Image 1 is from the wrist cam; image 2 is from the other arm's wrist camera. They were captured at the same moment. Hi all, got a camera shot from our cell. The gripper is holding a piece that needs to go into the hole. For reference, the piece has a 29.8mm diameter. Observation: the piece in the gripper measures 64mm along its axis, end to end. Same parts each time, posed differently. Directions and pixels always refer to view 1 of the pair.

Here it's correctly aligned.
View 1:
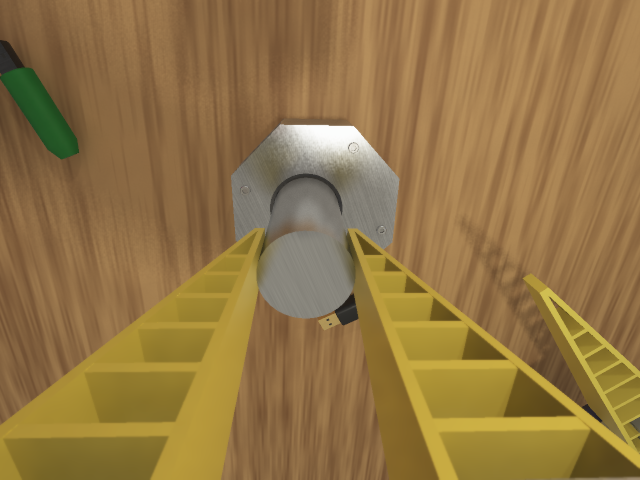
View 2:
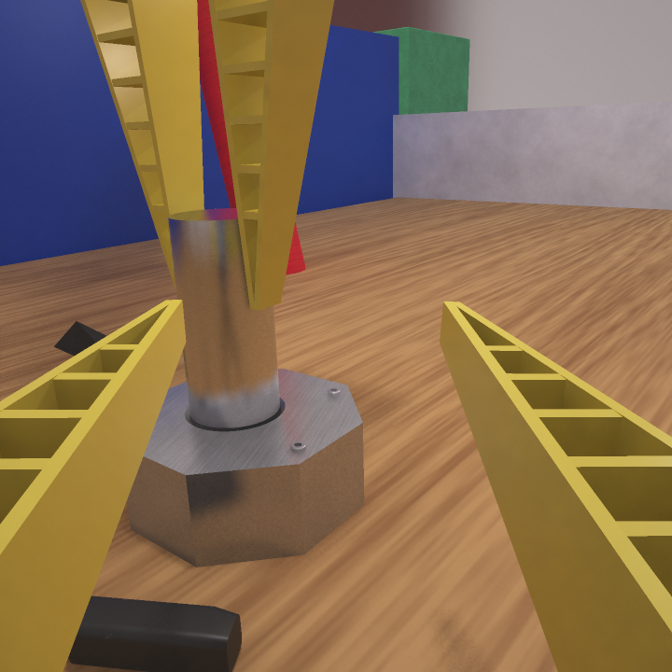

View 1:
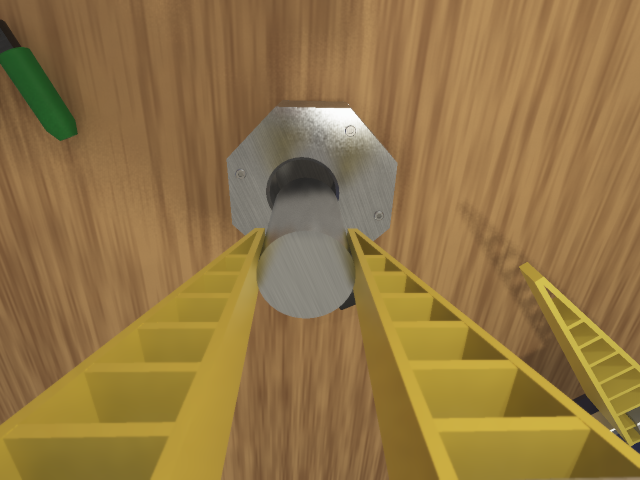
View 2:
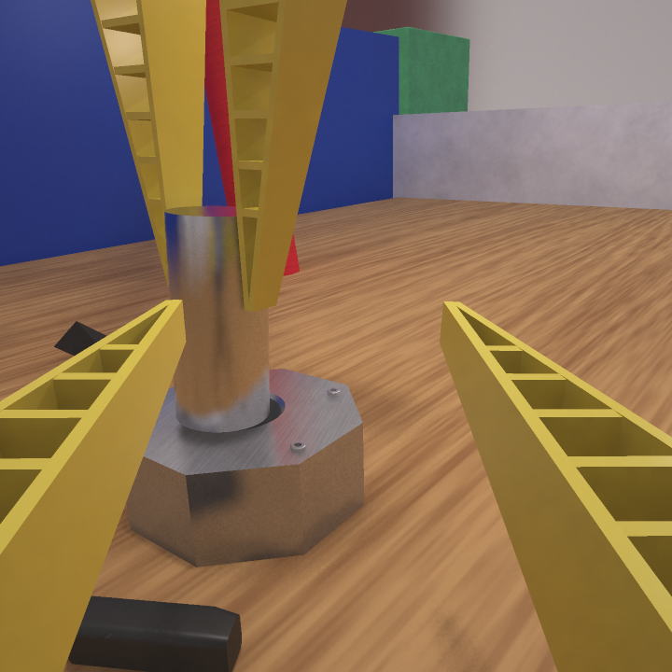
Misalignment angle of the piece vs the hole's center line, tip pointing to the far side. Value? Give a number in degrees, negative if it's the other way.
3
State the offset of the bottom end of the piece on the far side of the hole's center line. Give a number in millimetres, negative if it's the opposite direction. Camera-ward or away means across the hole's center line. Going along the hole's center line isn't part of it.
6.7
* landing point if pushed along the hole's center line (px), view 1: [306, 208]
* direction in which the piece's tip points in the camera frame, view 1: [-0.03, -0.41, 0.91]

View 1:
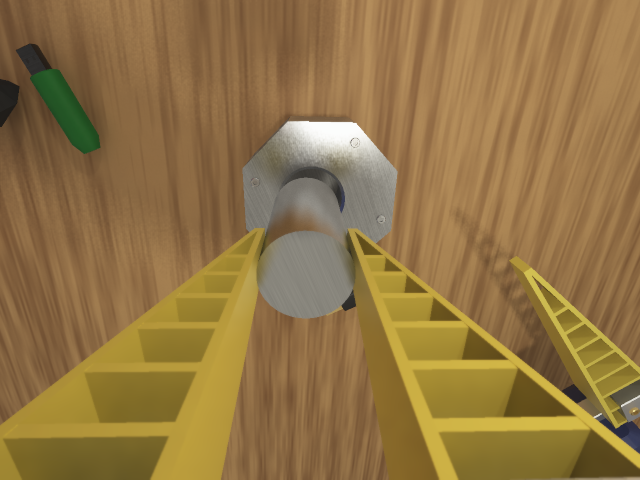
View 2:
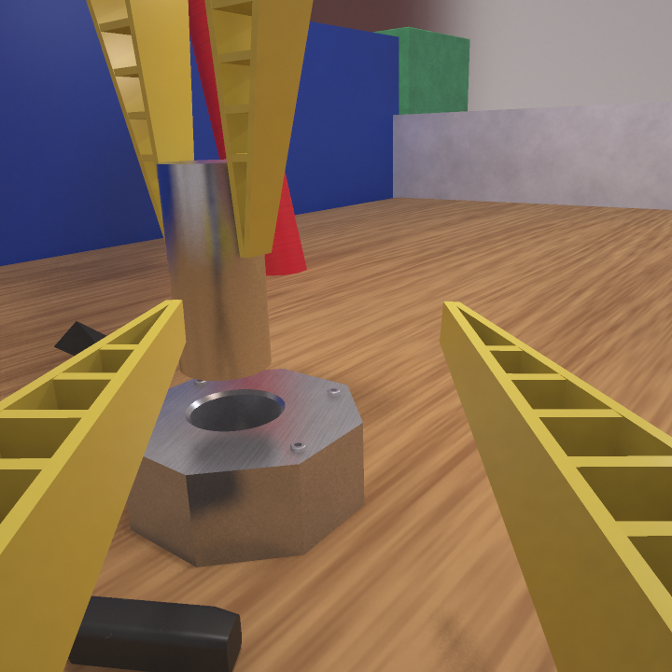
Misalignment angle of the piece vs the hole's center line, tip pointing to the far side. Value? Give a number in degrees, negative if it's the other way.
0
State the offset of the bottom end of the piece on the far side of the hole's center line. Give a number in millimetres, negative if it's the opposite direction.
-0.1
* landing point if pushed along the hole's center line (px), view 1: [306, 199]
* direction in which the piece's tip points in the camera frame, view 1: [-0.03, -0.41, 0.91]

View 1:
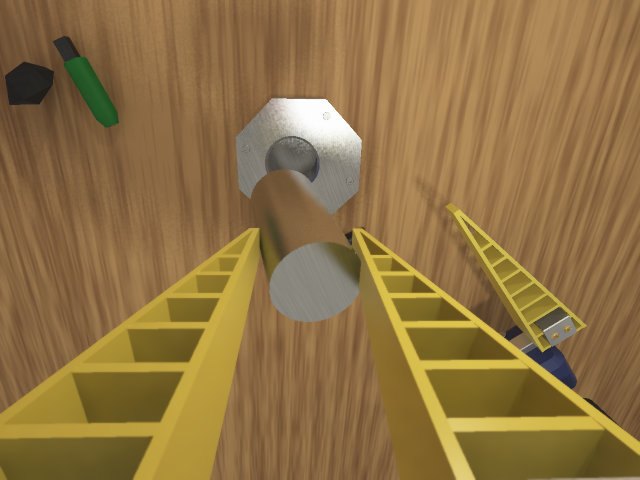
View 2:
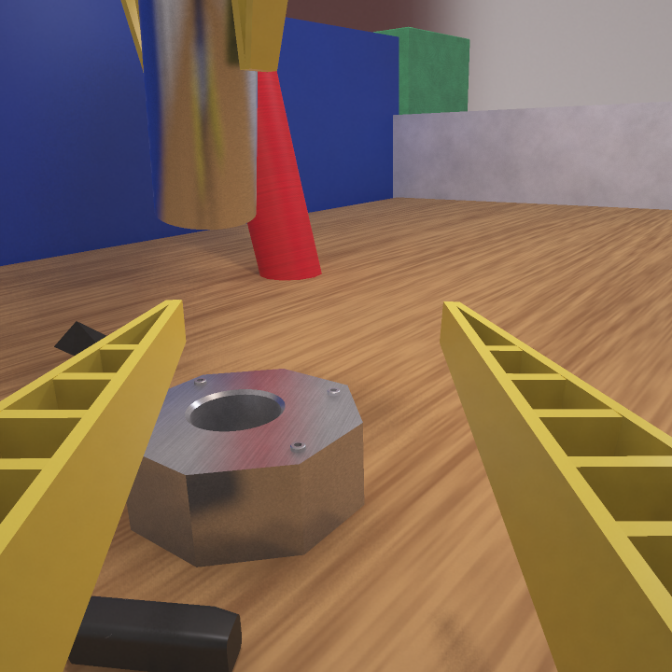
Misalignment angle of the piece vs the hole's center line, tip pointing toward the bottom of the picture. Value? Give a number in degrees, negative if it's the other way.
-7
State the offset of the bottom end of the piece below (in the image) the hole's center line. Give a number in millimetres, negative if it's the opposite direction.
3.5
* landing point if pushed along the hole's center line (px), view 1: [290, 169]
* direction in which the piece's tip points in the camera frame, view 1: [-0.24, -0.50, 0.83]

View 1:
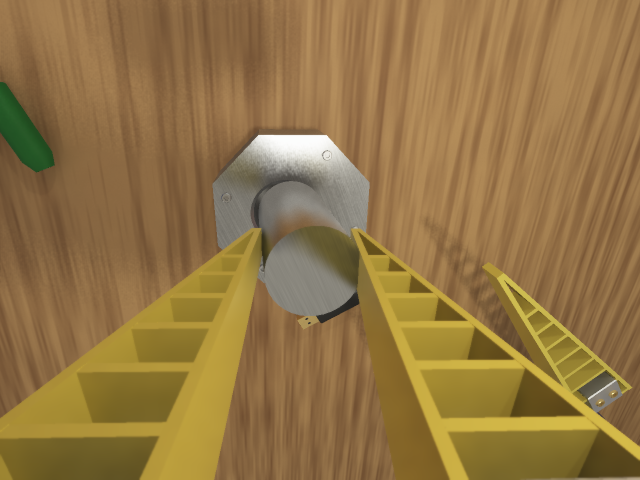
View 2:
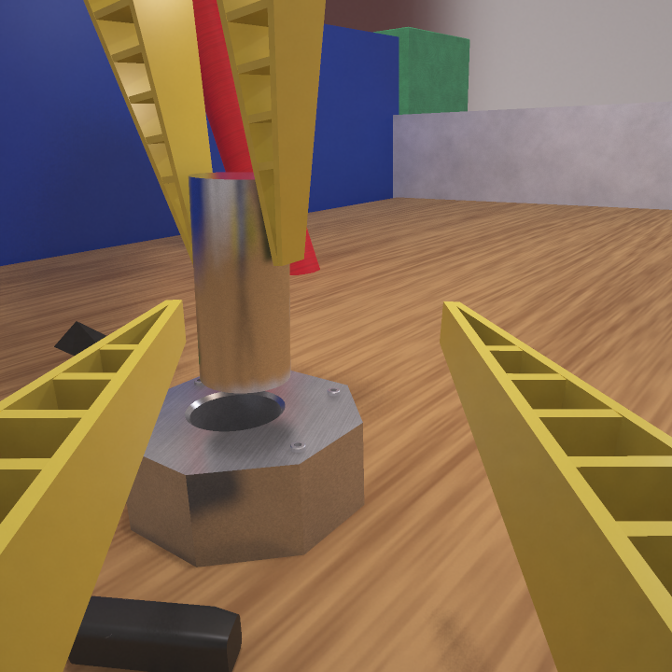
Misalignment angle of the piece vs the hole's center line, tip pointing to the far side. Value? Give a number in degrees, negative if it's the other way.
1
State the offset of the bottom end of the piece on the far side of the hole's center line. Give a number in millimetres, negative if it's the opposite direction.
-3.2
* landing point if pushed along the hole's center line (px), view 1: [289, 206]
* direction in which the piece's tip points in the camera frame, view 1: [-0.18, -0.36, 0.91]

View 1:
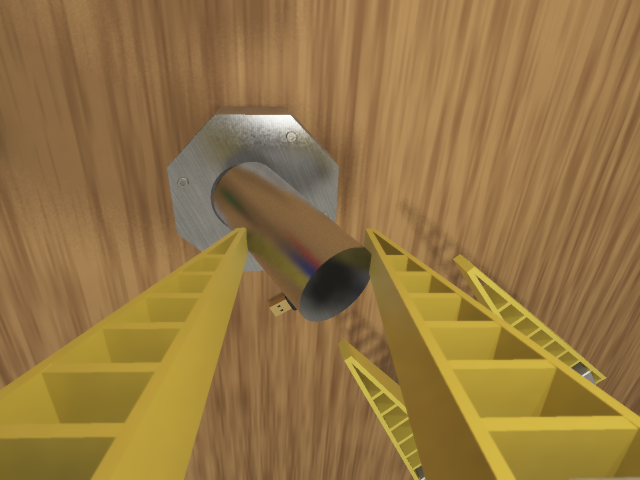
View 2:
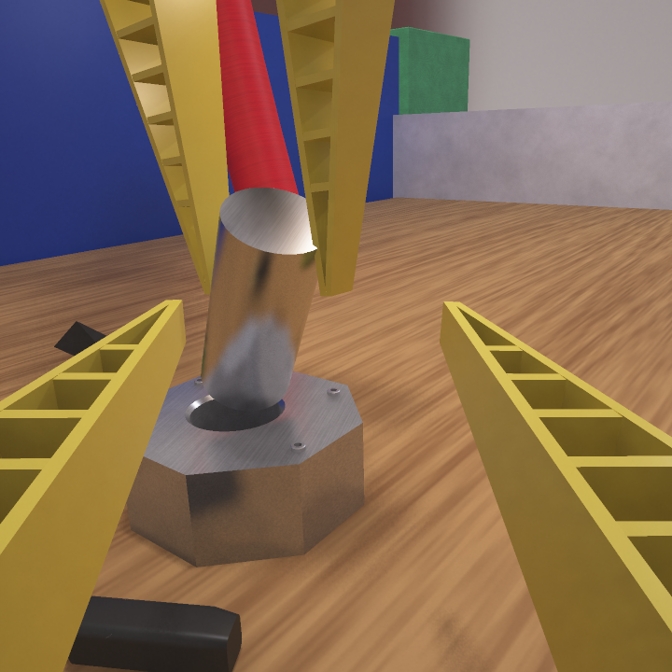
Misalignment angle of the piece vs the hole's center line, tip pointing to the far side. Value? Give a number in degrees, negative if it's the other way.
-9
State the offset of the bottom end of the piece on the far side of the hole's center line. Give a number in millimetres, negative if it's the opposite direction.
-5.8
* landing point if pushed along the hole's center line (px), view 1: [247, 187]
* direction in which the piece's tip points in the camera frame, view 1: [-0.58, -0.55, 0.61]
